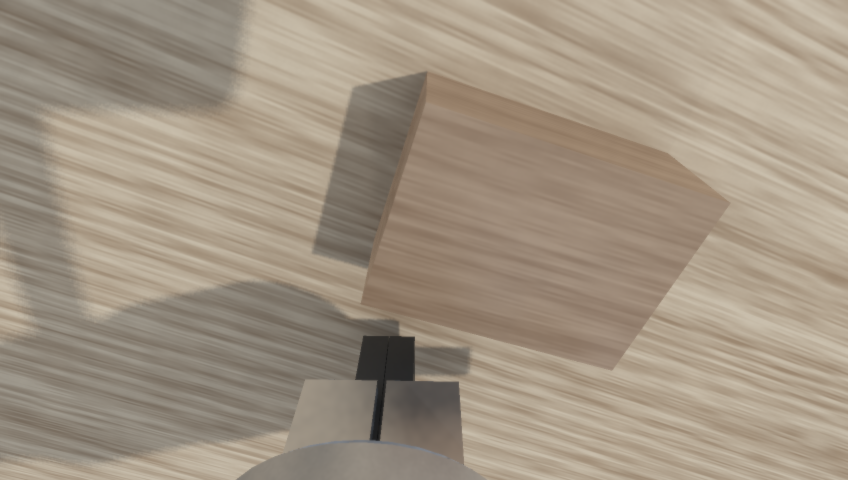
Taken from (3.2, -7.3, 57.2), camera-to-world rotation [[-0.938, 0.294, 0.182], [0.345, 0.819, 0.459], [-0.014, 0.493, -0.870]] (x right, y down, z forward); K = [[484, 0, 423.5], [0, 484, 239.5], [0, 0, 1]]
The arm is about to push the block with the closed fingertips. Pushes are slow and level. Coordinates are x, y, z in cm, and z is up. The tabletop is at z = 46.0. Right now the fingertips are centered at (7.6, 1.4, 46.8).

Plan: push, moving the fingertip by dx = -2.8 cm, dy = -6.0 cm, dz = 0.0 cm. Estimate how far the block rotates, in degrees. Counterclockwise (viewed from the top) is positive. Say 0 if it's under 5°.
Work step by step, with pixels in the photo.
The push goes from (390, 354) to (405, 126).
In the photo, it goes mostly up.
The center of mass is at (522, 224). Projected to the push's height, it's at (517, 212).
The push's line passes left of the center of mass.
Pushing up, left of the center of mass, turns it clockwise.
Answer: -56

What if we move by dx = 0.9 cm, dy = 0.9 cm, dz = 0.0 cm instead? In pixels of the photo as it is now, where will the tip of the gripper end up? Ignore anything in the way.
(373, 382)
